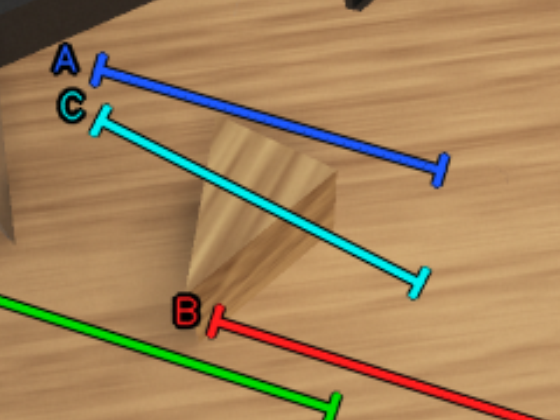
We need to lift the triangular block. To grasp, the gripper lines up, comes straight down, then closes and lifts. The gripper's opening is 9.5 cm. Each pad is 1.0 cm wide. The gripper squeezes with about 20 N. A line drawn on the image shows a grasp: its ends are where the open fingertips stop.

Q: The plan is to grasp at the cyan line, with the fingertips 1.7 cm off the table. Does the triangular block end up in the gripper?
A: Yes.
